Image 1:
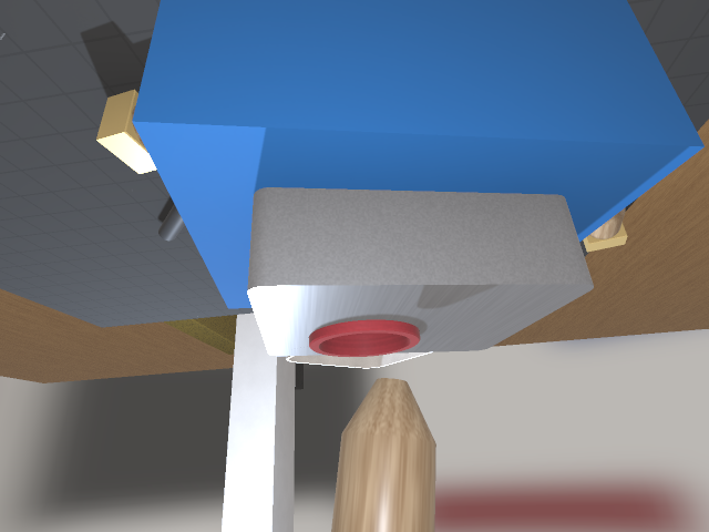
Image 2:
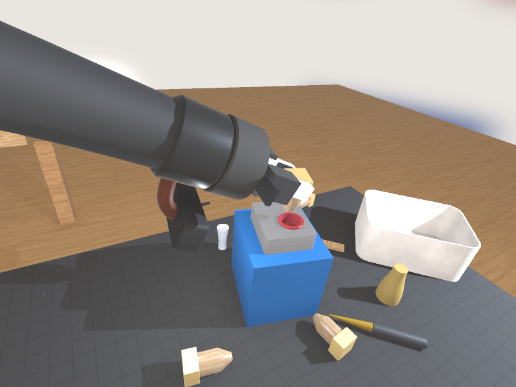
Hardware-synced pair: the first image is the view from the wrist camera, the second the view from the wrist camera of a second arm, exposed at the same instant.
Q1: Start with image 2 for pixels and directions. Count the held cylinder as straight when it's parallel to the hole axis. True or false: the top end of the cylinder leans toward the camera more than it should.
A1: True

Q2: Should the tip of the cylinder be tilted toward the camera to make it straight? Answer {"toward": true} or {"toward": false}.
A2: {"toward": true}

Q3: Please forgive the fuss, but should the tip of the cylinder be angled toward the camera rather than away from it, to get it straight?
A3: Yes

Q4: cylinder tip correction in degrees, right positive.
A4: 4.8

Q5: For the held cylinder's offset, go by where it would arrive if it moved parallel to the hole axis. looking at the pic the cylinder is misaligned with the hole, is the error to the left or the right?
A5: to the left

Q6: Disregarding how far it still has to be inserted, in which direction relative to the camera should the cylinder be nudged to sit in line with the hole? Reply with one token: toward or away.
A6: toward

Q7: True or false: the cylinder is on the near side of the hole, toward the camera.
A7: False

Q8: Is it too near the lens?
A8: No
